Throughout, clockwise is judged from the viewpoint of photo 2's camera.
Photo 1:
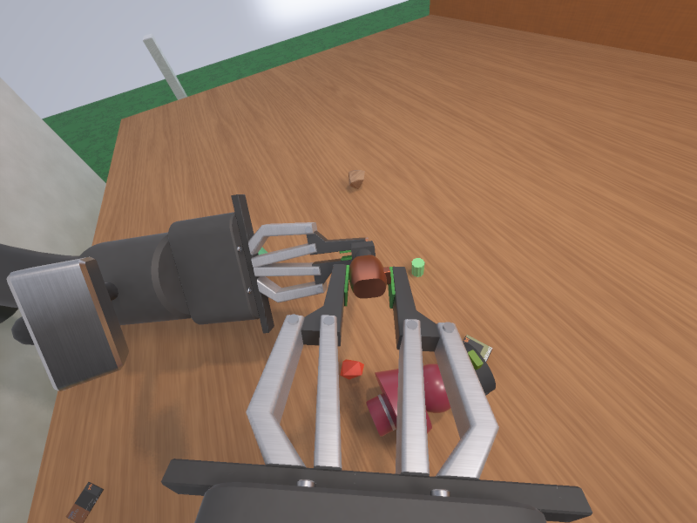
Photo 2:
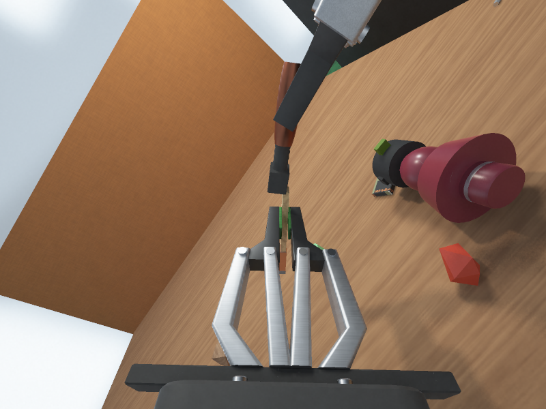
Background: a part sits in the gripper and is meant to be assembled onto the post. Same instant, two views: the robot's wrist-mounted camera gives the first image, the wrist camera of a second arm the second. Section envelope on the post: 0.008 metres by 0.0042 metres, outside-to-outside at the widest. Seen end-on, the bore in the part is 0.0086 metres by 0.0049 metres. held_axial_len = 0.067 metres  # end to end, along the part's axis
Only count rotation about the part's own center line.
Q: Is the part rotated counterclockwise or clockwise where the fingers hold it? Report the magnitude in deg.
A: Counterclockwise, 8.9 degrees

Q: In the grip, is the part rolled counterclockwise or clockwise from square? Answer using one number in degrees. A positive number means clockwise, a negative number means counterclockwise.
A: -8.9
